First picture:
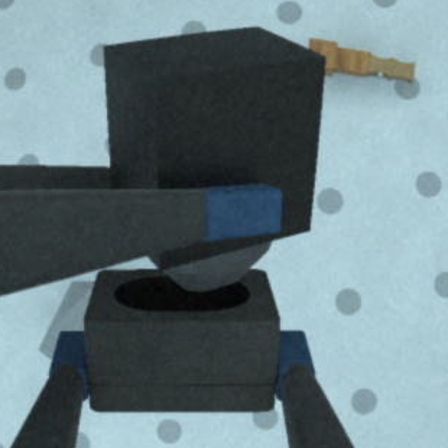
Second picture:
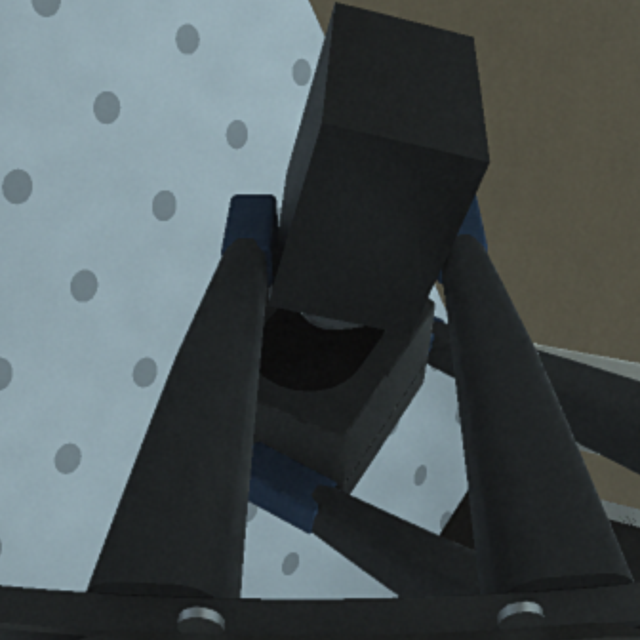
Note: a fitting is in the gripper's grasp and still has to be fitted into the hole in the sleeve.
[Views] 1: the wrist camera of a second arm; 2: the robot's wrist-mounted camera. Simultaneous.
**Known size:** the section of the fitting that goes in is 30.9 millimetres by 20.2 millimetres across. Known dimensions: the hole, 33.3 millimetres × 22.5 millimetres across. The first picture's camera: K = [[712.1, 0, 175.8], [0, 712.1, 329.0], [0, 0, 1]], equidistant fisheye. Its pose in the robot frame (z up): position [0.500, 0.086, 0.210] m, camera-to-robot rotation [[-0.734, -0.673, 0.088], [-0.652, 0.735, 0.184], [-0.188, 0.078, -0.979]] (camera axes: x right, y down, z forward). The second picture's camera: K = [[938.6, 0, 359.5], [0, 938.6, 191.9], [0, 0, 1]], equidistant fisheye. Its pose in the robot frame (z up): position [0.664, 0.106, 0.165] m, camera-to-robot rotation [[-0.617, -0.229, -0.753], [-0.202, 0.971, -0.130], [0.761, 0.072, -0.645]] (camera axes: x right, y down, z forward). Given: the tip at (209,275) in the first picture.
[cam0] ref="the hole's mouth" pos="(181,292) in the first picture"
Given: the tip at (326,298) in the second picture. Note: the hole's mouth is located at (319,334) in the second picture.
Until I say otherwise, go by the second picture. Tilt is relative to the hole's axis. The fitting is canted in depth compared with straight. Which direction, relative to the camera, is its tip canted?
Away from the camera

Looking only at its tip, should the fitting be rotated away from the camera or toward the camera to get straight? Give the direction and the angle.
Toward the camera, 6°

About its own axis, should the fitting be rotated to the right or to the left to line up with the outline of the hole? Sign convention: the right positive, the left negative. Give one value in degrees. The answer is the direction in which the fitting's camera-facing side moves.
-26

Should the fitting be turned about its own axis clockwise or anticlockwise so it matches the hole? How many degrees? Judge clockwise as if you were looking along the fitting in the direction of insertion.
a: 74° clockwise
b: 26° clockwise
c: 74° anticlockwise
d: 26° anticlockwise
b

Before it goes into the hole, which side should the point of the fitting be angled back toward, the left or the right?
It should be angled back toward the right.

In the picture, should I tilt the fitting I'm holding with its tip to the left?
No

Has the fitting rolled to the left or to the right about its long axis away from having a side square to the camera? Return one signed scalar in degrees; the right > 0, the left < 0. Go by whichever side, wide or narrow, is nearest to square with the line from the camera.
11

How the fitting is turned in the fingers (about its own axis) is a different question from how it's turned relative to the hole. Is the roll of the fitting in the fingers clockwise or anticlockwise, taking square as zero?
clockwise

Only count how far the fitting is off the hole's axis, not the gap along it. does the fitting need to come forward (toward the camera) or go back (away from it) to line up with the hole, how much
forward, 7.0 mm

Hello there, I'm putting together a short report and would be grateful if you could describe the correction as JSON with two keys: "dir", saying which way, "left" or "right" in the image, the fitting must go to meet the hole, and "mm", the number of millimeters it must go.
{"dir": "left", "mm": 1.1}
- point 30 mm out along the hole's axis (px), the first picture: (181,171)
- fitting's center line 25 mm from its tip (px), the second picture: (357,210)
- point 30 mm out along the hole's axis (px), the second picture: (325,214)
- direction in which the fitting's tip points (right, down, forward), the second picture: [-0.26, 0.73, 0.63]
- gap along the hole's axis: 3.7 mm
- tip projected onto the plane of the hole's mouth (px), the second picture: (325,311)
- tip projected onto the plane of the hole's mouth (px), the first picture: (209,289)

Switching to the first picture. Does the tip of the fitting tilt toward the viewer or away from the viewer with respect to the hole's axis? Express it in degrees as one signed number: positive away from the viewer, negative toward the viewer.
13
